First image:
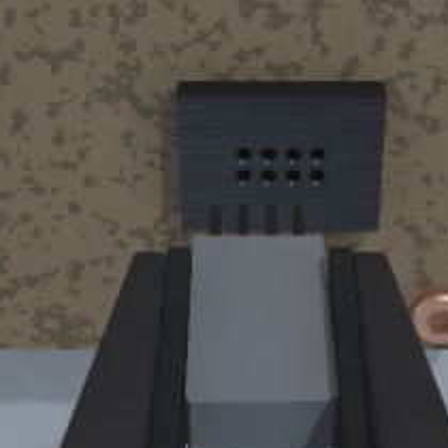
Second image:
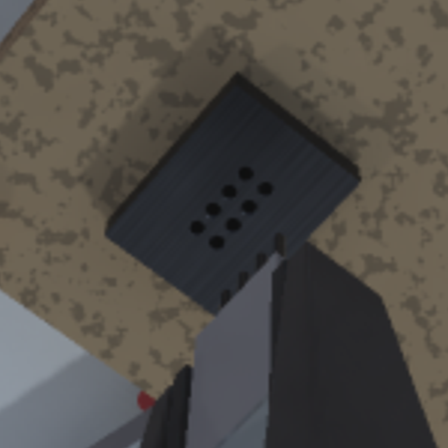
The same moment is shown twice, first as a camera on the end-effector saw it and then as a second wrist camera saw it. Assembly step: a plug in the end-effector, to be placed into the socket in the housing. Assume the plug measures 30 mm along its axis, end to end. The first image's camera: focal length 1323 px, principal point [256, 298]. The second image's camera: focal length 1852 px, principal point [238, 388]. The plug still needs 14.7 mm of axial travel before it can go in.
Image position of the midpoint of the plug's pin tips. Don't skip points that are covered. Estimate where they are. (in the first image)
[256, 221]
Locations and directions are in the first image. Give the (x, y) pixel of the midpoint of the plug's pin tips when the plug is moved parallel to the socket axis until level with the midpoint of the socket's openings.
[256, 145]
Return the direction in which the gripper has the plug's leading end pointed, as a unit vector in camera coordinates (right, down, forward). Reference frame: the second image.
[0.03, -0.53, 0.85]
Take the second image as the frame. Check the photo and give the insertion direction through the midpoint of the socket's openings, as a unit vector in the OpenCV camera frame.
[0.03, -0.51, 0.86]
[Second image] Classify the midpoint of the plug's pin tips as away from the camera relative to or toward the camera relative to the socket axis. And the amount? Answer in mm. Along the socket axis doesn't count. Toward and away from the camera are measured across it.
Toward, 1 mm
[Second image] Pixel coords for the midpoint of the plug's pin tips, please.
[263, 274]
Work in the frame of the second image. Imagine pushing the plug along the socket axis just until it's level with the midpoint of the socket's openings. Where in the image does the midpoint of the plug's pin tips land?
[266, 206]
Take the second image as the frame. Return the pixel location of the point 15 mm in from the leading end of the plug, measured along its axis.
[260, 358]
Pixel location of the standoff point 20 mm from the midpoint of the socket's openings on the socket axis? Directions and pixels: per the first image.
[284, 275]
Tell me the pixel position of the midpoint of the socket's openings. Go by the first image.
[280, 166]
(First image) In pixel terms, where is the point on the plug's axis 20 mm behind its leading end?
[260, 349]
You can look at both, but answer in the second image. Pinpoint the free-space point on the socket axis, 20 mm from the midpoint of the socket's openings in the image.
[223, 304]
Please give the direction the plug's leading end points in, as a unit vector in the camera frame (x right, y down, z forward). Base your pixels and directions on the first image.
[-0.01, -0.56, 0.83]
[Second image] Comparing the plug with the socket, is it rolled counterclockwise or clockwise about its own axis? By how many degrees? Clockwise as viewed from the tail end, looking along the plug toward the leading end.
0°
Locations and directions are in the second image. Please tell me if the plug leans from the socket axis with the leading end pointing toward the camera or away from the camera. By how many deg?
Toward, 1°
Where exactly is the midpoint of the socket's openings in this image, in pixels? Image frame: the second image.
[231, 209]
